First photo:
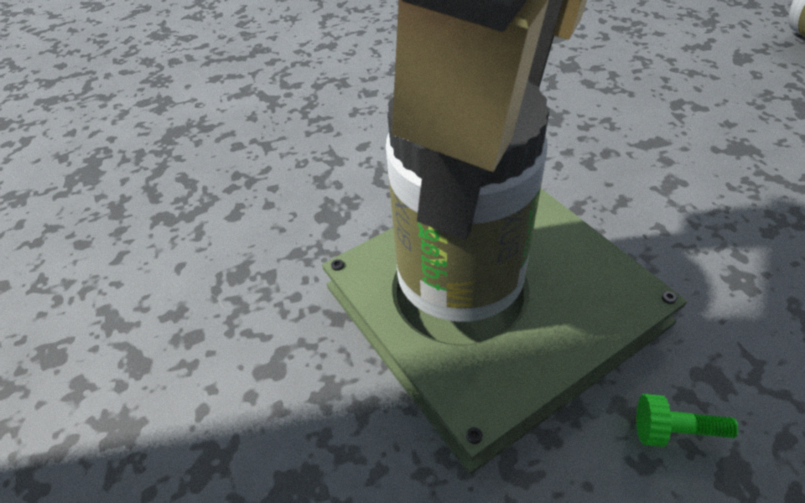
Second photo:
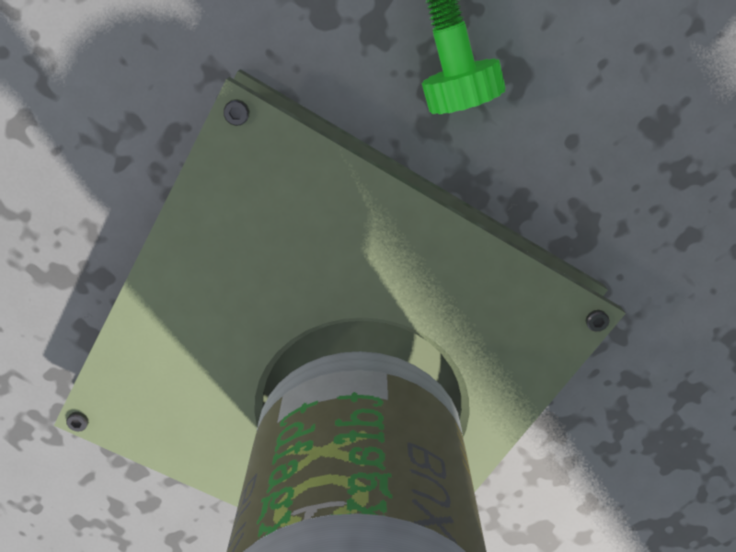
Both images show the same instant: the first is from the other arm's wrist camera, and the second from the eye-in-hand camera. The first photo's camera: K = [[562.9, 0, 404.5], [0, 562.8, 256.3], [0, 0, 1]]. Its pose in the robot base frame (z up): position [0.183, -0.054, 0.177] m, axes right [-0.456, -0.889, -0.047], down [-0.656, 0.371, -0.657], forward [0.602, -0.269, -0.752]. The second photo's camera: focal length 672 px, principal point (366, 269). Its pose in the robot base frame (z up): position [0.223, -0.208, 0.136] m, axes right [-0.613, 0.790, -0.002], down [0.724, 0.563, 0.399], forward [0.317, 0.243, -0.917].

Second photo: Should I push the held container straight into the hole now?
Yes. It's lined up and straight, so slide it straight in.
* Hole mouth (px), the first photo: (460, 287)
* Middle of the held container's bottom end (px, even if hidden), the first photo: (460, 272)
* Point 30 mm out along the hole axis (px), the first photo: (461, 242)
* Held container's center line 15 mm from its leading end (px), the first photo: (461, 249)
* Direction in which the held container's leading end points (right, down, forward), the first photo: [0.05, 0.66, 0.75]
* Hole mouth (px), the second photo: (362, 413)
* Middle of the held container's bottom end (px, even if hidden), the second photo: (359, 435)
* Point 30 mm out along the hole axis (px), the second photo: (361, 486)
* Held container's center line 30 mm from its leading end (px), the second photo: (357, 516)
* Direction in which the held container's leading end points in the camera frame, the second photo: [0.00, -0.40, 0.92]
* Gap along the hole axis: 9.8 mm
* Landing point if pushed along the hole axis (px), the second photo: (359, 413)
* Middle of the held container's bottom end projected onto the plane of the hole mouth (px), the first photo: (459, 286)
